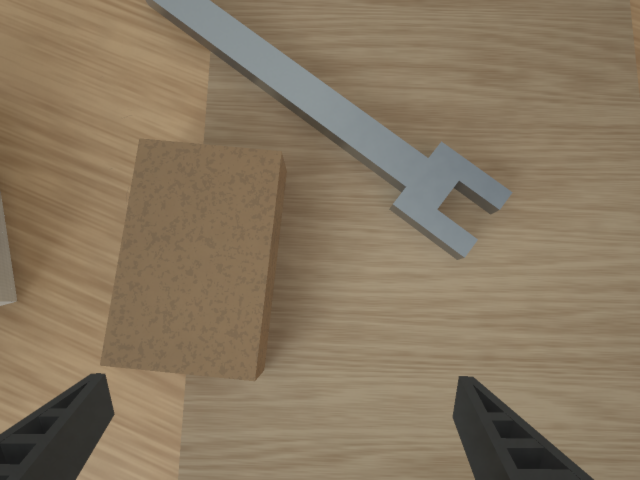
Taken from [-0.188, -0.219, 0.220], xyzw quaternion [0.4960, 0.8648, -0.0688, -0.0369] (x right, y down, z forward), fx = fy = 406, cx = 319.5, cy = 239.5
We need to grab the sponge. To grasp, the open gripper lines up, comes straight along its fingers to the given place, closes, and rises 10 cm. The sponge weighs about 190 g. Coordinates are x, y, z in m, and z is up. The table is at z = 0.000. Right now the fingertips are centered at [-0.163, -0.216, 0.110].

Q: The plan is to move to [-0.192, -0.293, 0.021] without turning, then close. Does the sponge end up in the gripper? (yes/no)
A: yes

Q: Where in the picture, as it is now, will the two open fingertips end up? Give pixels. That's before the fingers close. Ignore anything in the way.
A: [107, 221] and [285, 222]
